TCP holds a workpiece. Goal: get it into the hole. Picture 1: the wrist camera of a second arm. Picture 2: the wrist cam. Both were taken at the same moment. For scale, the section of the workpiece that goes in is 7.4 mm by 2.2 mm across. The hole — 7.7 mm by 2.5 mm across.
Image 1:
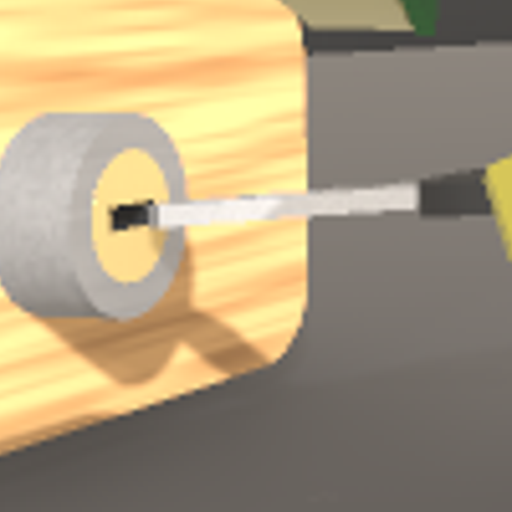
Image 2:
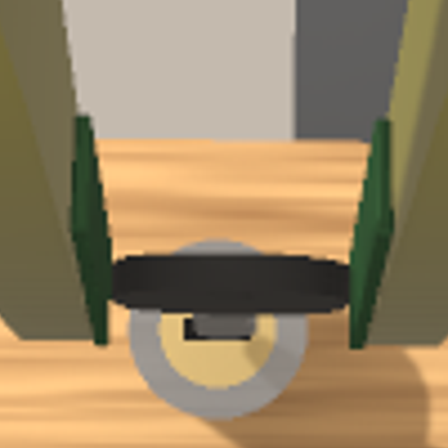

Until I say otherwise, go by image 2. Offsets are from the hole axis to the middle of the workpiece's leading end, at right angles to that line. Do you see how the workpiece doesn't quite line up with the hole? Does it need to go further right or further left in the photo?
It needs to go further left.
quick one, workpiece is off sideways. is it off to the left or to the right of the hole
to the right
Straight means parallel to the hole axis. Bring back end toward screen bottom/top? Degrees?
Toward screen bottom, 5.0°
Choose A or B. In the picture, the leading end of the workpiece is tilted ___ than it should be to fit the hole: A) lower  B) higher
A
